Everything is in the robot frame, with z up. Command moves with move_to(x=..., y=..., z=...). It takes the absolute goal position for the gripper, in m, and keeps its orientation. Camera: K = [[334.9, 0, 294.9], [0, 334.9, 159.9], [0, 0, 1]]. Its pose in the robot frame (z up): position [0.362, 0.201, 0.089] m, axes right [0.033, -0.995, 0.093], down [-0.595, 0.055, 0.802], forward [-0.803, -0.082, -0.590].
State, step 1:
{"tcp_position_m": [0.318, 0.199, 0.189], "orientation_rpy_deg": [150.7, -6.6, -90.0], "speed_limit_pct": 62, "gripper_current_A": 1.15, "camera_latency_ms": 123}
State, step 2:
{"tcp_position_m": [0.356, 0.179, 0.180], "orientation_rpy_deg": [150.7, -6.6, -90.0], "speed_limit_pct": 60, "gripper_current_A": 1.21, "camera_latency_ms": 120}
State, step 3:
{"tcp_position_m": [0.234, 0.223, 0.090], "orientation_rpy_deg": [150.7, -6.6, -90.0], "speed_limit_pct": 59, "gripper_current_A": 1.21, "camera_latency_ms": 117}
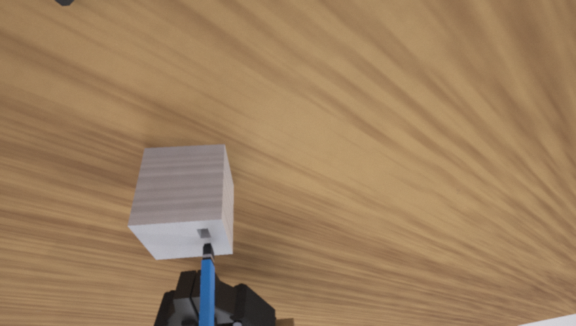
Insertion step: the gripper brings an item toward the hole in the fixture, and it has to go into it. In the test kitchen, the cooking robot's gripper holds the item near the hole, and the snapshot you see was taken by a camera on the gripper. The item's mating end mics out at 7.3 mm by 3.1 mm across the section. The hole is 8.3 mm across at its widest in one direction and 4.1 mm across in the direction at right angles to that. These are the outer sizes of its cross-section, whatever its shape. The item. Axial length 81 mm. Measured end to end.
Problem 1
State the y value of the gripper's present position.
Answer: 0.223
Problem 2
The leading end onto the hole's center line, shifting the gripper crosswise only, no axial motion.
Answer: move_to(x=0.242, y=0.224, z=0.090)
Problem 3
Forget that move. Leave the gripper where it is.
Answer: move_to(x=0.234, y=0.223, z=0.090)
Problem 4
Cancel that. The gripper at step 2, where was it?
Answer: [0.356, 0.179, 0.180]
